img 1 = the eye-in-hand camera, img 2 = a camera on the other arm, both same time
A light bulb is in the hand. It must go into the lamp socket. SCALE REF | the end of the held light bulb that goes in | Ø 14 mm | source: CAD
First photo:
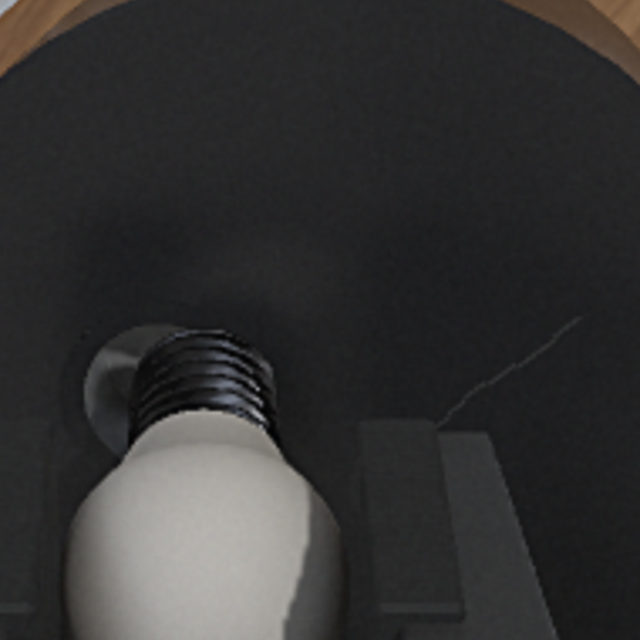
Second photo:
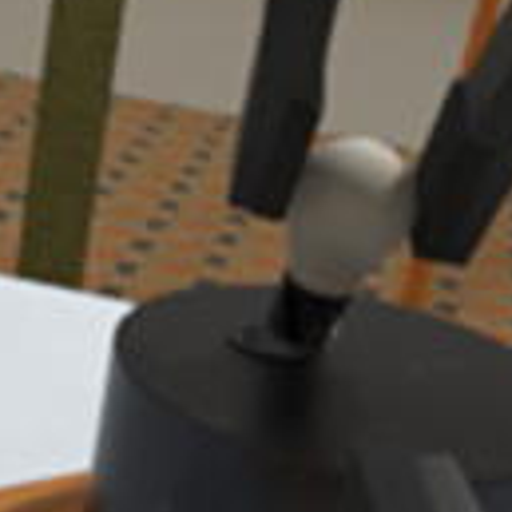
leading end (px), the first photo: (204, 387)
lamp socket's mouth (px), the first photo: (160, 398)
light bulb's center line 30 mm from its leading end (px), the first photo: (204, 591)
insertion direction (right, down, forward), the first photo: [0.10, -0.39, 0.92]
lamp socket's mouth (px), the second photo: (275, 340)
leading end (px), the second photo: (299, 330)
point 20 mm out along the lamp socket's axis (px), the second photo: (297, 242)
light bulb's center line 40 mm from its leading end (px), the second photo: (369, 154)
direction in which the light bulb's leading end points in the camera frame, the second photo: [-0.18, 0.70, 0.70]
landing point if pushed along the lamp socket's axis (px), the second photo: (297, 339)
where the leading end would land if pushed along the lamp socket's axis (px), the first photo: (206, 380)

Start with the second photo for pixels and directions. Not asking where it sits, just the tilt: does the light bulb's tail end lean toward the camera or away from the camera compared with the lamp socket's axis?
toward

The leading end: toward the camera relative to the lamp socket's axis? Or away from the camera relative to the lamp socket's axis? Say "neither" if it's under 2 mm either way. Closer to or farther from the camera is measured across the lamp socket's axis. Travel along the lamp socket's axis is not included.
away

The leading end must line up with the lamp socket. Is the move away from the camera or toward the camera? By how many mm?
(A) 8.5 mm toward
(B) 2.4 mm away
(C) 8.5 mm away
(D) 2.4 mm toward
D

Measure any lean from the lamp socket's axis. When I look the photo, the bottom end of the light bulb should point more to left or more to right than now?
right

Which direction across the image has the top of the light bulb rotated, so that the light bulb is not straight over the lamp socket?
Right
